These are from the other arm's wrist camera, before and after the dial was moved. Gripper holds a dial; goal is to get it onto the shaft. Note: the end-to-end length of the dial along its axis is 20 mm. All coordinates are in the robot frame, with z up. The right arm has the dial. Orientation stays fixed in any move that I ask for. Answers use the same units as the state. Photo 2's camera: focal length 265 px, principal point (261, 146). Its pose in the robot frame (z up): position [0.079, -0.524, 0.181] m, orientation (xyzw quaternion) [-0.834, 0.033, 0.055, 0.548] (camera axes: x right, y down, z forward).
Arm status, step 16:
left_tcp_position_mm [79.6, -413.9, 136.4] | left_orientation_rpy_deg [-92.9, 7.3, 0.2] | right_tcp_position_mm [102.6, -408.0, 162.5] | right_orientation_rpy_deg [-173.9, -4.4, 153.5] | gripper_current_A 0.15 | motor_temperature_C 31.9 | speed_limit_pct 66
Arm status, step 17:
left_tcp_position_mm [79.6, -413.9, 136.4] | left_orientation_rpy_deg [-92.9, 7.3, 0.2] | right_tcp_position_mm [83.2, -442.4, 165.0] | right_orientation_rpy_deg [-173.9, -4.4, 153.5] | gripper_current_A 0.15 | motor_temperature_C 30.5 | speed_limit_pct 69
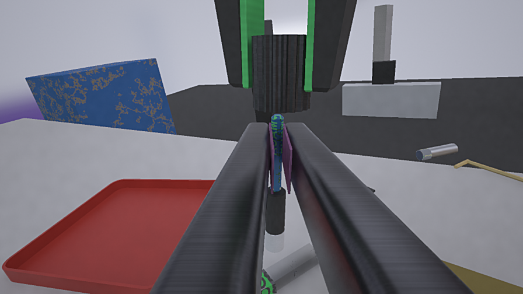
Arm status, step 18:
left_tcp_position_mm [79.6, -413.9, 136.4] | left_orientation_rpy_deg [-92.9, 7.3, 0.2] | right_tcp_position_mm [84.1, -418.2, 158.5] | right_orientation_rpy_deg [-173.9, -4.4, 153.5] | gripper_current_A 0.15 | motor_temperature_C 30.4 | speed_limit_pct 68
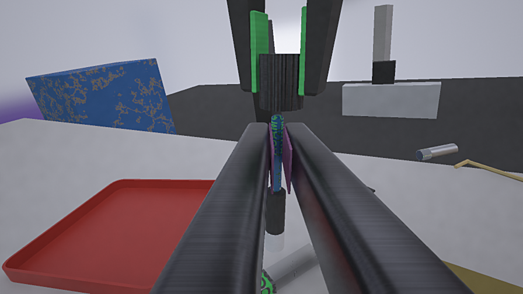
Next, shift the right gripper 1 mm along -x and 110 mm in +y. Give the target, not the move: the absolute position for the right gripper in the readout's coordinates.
[83.1, -308.2, 158.5]
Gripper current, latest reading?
0.15 A
